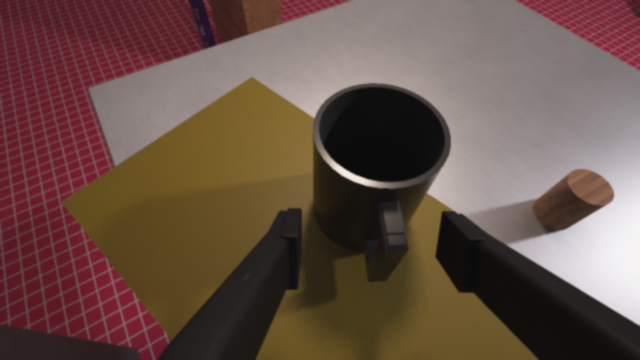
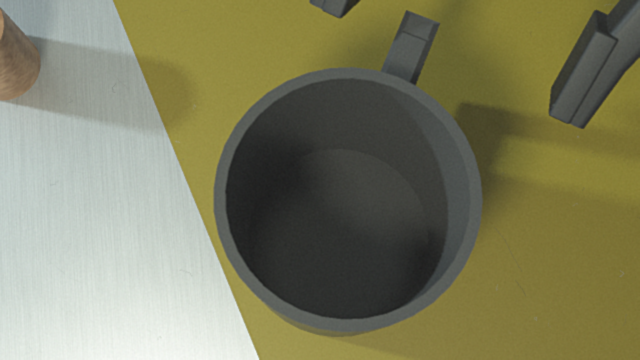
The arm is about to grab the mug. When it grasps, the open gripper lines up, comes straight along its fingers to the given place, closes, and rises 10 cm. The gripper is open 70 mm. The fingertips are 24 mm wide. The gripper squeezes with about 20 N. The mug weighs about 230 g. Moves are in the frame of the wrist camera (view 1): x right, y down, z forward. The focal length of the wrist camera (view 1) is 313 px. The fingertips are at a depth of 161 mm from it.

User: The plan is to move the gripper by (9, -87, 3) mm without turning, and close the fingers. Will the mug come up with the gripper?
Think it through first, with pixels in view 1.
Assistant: Open fingertips: (319, 64) and (453, 67)
Their height above the table: 125 mm
Way in: clear.
Between the pads: nothing. They close 31 mm to the side of it.
Answer: No
